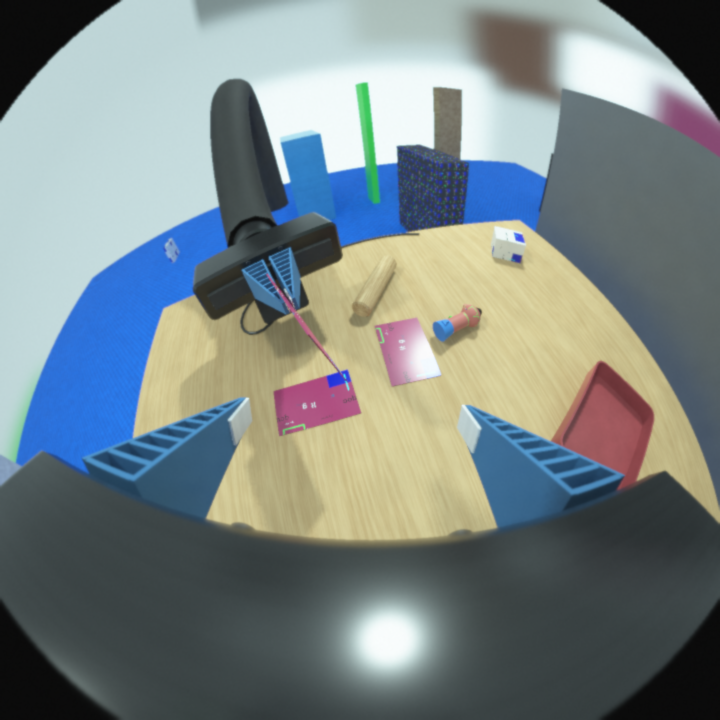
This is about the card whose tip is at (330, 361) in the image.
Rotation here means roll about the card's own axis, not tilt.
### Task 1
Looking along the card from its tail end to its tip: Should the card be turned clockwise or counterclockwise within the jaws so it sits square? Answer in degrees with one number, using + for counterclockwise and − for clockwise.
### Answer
12

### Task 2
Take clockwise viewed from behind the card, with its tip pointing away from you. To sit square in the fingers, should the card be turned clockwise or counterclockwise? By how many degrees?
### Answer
12° counterclockwise

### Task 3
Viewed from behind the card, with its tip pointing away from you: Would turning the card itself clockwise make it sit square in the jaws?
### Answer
no

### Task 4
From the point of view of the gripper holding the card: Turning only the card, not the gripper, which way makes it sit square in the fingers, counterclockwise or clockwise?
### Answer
counterclockwise
